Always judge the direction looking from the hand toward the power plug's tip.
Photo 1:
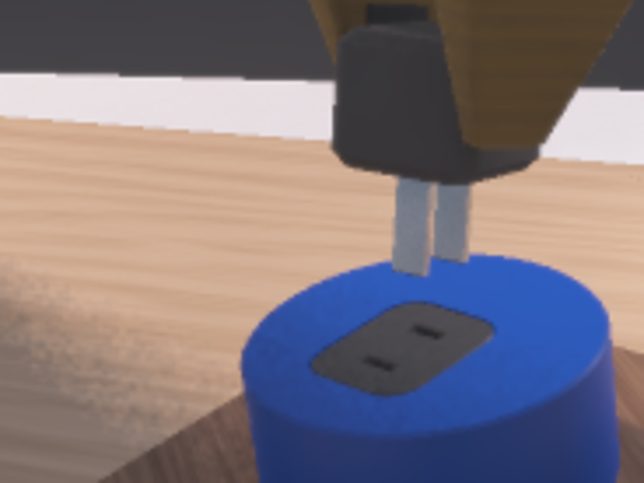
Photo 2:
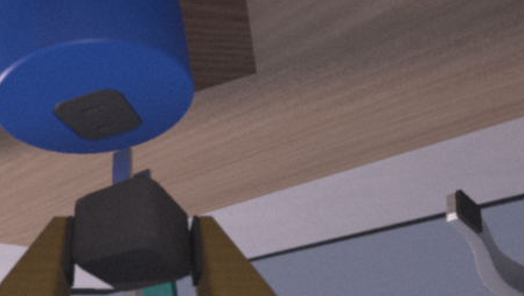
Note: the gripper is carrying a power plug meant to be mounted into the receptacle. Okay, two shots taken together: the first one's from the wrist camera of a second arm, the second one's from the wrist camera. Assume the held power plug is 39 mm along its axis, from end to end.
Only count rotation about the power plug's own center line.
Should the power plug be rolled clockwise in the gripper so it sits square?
yes
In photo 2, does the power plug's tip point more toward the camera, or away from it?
away
